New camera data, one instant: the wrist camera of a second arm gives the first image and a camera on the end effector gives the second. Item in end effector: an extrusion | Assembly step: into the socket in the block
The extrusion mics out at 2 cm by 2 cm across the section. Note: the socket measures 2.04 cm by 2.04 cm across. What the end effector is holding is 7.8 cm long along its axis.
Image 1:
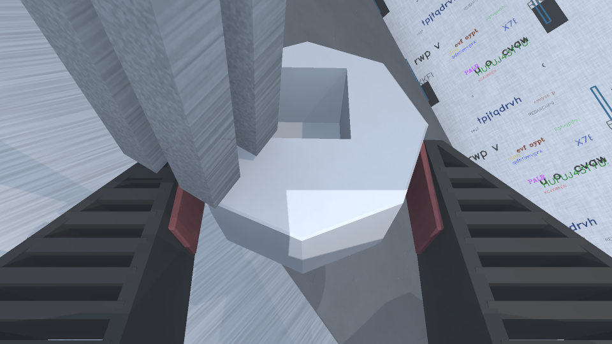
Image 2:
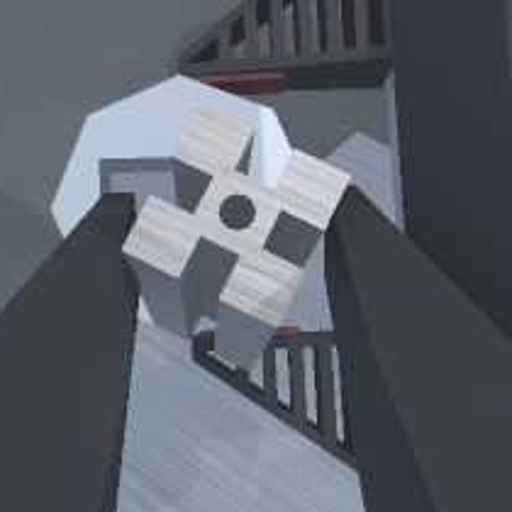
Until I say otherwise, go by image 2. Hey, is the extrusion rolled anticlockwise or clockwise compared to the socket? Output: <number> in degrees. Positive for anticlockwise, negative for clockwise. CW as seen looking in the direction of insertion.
-28
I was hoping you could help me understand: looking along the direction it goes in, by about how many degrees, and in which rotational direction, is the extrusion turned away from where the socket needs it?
28° clockwise
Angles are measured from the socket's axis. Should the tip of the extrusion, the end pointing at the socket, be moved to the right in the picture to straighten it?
Yes
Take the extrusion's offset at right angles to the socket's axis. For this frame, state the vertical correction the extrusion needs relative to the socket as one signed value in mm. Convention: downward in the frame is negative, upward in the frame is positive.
+17.6 mm
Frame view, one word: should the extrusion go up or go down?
up
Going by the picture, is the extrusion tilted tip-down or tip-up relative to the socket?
tip-down
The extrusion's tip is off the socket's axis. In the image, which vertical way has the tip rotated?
Down
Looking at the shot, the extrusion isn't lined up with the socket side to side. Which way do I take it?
Left
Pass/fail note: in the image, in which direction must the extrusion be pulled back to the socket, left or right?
Left
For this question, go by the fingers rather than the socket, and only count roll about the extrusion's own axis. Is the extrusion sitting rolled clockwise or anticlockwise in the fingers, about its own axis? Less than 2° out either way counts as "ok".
Clockwise
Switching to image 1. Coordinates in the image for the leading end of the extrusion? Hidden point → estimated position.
(204, 141)
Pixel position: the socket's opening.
(301, 100)
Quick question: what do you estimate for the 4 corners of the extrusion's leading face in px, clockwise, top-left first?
(123, 153), (195, 85), (277, 129), (215, 208)
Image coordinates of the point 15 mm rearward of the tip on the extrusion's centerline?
(189, 85)
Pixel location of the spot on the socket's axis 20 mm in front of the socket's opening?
(300, 16)
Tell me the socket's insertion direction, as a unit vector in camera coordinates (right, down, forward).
[0.00, 0.51, 0.86]
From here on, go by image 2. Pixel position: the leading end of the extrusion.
(225, 300)
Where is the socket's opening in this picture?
(152, 209)
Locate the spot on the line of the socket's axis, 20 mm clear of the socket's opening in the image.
(143, 197)
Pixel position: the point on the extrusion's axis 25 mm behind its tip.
(227, 280)
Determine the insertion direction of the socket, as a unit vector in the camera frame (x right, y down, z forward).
[0.00, 0.10, 0.99]
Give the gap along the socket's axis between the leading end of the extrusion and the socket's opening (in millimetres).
3.0
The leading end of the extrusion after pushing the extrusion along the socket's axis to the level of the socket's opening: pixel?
(225, 300)
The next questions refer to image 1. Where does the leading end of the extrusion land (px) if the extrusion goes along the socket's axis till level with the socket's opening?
(208, 150)
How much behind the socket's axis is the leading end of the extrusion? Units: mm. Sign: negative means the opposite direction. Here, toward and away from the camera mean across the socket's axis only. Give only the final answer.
-8.7
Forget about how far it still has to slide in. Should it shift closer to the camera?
No
